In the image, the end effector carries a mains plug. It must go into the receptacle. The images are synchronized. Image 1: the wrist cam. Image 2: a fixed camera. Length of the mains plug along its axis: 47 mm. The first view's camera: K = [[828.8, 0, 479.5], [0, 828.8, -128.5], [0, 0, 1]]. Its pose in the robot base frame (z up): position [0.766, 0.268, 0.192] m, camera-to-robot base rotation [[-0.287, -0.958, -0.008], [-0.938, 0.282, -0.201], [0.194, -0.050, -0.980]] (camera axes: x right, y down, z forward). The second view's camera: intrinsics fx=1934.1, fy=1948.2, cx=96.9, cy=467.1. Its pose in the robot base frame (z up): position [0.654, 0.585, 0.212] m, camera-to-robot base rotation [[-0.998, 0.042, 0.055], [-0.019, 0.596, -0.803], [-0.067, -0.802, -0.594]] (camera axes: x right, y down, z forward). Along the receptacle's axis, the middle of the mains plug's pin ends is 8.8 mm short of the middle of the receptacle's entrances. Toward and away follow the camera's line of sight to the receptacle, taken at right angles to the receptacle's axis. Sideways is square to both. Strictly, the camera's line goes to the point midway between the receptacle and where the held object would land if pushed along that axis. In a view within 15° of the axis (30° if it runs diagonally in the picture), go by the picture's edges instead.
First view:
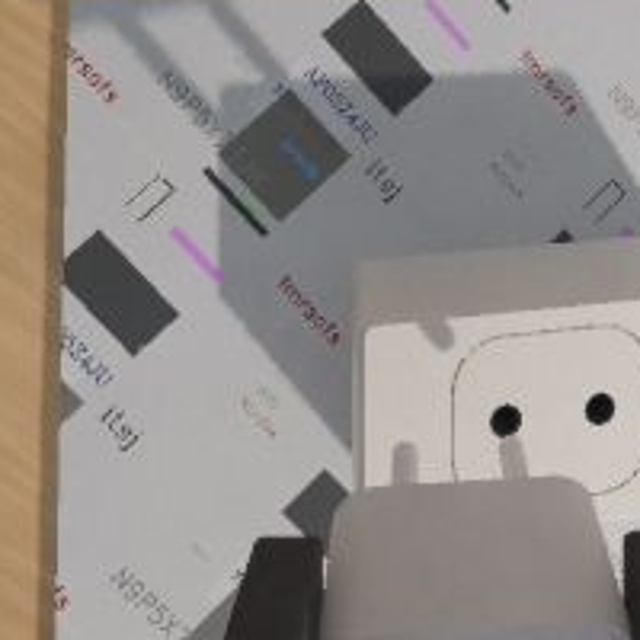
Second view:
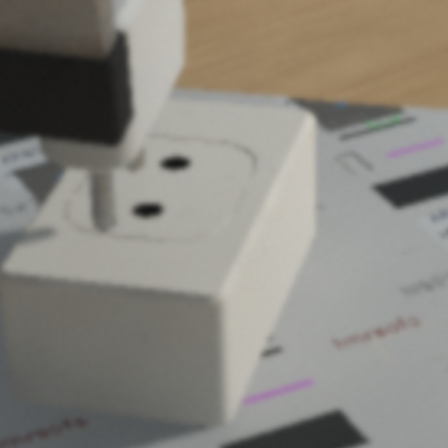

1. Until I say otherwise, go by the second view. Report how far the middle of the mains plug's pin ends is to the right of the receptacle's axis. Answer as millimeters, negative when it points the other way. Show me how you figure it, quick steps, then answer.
Tip at [119, 195], receptacle at [161, 186]
Gap along the axis ≈ 8.8 mm
Pushed straight in, it lands at [122, 237]
Its miss has a component of 42.2 px to the left
Scale that way ≈ 5.27 px/mm
Offset = 42.2 / 5.27 = 8.0 mm
=> -8.0

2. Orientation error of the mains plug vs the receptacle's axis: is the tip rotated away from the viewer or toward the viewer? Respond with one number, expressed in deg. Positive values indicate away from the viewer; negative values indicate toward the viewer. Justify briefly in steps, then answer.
If it were straight, the mains plug would be seen about 61° from end-on
It's seen about 54° from end-on
Its rear end leans 61 - 54 = 7° toward the viewer, so its tip points away from the viewer
=> 7

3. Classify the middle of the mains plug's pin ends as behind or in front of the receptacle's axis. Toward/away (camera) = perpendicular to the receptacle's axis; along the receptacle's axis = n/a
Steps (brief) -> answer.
The second view: tip at [119, 195], receptacle at [161, 186]
The first view: tip at [458, 448], receptacle at [553, 415]
Let g be the gap along the axis, d the offset away from the second view's camera, and s the offset to the right in the second view
s ≈ -8.0 mm
In the second view it looks -1.2 mm out along the axis: 0.88 g + 0.48 d + 0.01 s = -1.2
In the first view it looks -17.6 mm across the axis (right is positive): 0.99 d - 0.12 s = -17.6
Solving: g = 9.0 mm, d = -18.7 mm
=> in front

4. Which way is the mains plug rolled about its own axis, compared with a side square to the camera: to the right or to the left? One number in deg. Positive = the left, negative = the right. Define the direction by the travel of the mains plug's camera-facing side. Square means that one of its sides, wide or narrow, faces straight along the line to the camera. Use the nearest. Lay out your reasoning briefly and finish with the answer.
Across its tip, its midline runs from [108, 194] to [130, 197]
Square to the camera, that would run from [108, 196] to [130, 194]
So it's rolled about 19° to the left
=> 19
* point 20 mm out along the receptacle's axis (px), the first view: [586, 484]
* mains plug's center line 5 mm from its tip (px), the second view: [118, 172]
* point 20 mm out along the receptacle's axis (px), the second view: [156, 90]
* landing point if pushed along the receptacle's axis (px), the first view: [450, 418]

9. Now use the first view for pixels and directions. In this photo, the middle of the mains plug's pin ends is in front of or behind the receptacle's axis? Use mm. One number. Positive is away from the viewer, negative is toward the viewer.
-8.6

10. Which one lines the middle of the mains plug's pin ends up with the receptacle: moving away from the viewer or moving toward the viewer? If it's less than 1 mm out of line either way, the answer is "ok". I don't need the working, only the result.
away
